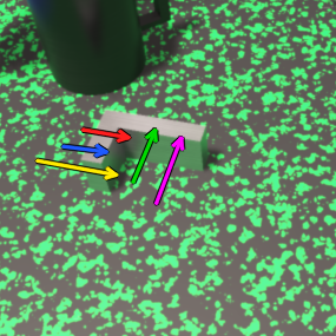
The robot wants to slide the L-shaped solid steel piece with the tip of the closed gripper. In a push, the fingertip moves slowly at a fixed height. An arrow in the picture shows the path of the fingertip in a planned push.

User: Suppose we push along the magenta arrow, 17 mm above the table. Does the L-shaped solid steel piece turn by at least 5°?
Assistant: Yes.
